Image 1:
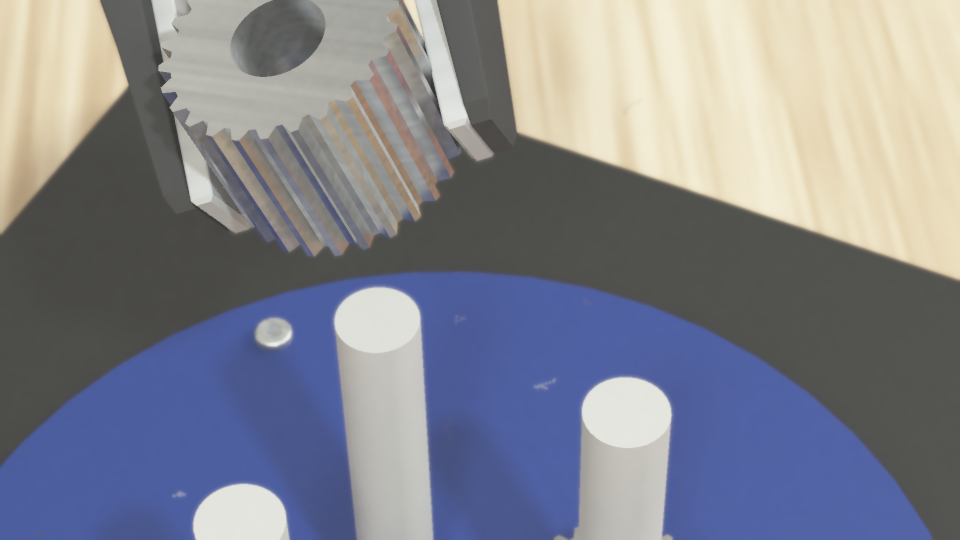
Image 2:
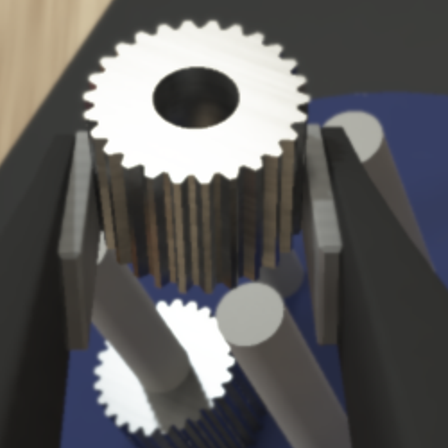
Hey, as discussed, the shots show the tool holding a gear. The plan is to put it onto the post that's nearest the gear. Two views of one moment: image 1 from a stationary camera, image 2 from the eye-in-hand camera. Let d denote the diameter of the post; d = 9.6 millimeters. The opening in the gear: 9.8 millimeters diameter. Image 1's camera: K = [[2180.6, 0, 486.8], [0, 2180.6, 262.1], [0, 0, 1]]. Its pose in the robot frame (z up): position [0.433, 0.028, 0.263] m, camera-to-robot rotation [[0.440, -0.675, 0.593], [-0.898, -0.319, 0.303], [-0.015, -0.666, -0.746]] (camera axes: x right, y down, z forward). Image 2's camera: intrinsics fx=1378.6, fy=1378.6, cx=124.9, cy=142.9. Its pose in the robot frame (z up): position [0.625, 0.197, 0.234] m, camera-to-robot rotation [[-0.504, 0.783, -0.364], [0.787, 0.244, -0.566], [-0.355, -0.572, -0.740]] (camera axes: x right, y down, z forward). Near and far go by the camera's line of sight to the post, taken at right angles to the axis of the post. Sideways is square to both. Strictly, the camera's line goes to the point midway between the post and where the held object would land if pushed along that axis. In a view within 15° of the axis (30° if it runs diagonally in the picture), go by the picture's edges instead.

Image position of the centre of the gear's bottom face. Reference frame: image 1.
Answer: (348, 156)
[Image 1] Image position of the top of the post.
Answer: (377, 319)
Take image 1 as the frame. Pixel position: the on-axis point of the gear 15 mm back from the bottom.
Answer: (295, 66)
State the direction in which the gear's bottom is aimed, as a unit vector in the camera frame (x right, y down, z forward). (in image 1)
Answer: [0.30, 0.55, 0.78]
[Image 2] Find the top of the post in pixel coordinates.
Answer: (249, 314)
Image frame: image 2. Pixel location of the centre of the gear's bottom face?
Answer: (200, 210)
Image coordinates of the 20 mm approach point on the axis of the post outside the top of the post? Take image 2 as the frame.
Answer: (202, 236)
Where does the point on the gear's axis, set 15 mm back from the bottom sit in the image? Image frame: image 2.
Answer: (196, 126)
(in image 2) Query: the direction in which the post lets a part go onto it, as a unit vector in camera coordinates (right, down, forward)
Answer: [0.35, 0.57, 0.74]
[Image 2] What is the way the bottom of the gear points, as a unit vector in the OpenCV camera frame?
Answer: [0.06, 0.67, 0.74]
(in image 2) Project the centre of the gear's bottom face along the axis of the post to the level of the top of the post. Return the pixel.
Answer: (260, 313)
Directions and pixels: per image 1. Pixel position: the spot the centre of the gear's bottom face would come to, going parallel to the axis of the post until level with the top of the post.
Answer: (362, 319)
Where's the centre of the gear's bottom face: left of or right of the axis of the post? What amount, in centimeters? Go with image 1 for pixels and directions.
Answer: left, 0.2 cm
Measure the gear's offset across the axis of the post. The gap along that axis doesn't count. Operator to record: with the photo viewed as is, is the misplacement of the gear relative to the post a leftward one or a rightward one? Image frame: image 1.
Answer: Leftward
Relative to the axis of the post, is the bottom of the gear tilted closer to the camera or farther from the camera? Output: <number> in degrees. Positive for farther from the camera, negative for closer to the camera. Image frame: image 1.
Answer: +5
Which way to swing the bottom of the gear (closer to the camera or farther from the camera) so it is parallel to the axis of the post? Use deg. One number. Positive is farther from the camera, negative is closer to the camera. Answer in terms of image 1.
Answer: -5
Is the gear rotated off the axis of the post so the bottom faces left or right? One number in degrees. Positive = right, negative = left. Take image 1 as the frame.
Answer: +17
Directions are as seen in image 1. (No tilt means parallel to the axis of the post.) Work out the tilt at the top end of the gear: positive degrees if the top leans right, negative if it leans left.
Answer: -17°
